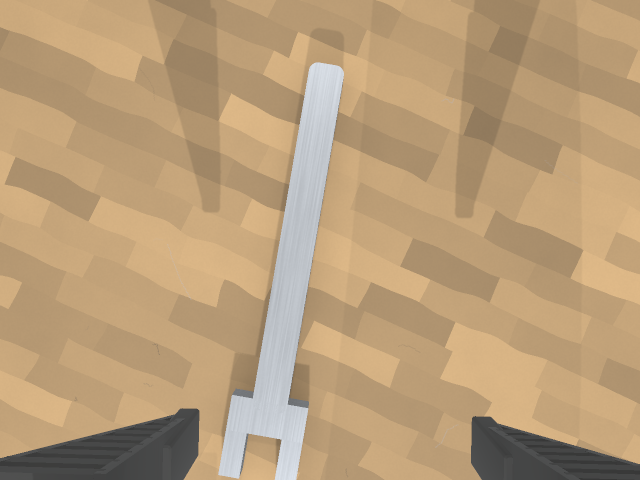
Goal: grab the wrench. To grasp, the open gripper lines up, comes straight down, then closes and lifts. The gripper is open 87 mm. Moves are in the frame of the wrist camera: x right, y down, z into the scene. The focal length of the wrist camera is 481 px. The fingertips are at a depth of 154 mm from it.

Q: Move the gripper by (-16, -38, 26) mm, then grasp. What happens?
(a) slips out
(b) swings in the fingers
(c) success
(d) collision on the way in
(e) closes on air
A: e

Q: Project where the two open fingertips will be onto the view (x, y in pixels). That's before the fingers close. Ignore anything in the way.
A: (173, 304) and (404, 309)

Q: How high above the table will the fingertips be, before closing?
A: 15 mm
